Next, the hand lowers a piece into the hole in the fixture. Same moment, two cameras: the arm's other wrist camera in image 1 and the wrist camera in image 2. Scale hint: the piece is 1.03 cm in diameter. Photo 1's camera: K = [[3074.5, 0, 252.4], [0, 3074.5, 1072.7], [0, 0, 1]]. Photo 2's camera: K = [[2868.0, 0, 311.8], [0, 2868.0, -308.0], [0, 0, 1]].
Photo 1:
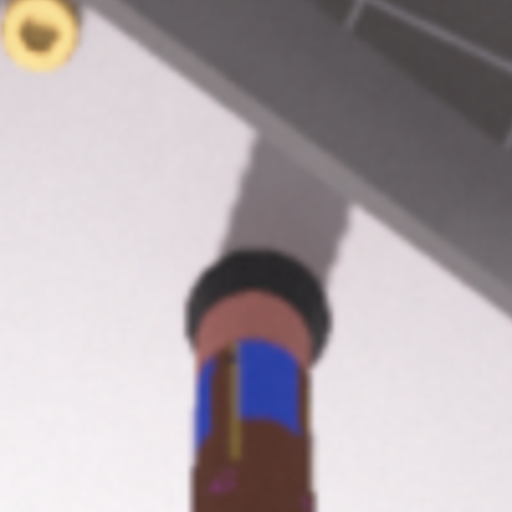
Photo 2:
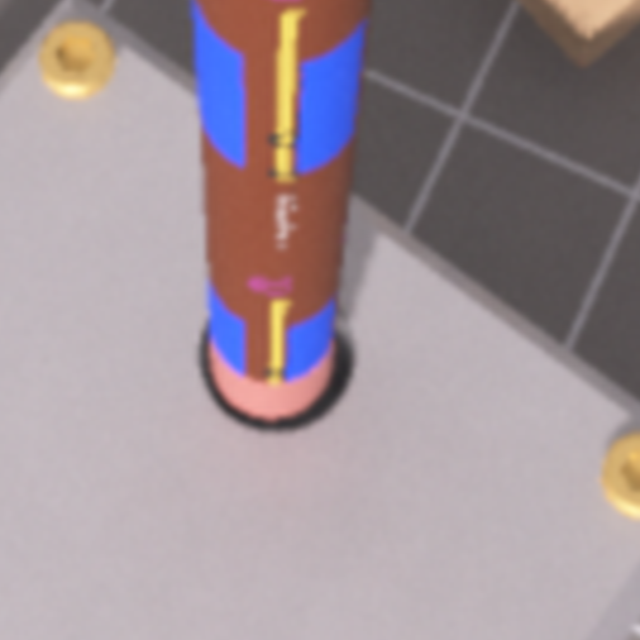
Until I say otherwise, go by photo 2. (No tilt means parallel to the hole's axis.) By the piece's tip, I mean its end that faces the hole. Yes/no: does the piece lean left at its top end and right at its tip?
no

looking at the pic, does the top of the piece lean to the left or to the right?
right

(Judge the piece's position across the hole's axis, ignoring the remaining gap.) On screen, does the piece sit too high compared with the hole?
No
